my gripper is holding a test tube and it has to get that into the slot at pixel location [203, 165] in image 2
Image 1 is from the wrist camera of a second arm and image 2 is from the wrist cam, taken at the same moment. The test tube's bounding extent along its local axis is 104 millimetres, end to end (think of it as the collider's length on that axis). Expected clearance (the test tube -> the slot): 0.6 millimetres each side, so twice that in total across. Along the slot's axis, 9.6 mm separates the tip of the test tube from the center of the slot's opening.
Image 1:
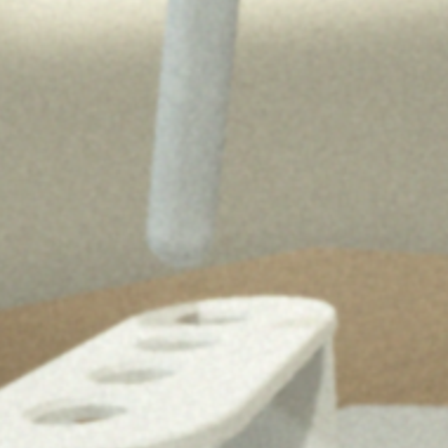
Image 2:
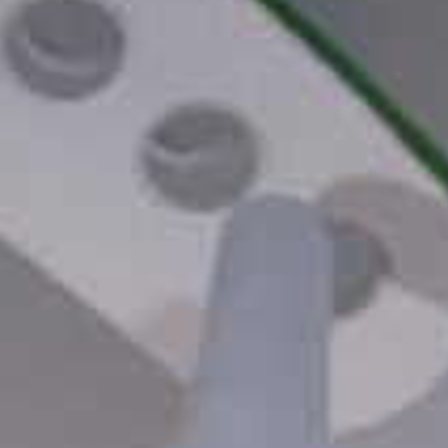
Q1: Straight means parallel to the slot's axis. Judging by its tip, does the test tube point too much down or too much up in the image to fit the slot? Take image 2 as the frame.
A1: up
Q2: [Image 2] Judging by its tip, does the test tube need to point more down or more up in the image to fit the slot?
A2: down
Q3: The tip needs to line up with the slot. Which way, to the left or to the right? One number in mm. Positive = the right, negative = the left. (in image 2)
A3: -6
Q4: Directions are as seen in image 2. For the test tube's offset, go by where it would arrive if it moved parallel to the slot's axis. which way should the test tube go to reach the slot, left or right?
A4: left
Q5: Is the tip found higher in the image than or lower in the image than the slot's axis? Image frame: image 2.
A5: lower
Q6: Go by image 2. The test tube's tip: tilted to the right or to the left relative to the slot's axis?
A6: right
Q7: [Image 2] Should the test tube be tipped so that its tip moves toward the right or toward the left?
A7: Its tip should move toward the left.
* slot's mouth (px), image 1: [180, 341]
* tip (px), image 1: [177, 265]
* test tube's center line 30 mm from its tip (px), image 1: [199, 46]
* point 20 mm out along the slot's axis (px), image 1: [166, 196]
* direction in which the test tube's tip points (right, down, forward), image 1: [-0.11, 0.94, 0.31]
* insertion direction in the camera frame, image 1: [0.08, 0.96, 0.26]
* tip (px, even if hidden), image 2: [277, 224]
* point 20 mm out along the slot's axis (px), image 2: [217, 220]
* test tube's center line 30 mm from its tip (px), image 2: [260, 397]
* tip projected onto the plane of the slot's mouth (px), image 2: [266, 197]
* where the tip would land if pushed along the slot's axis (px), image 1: [183, 331]
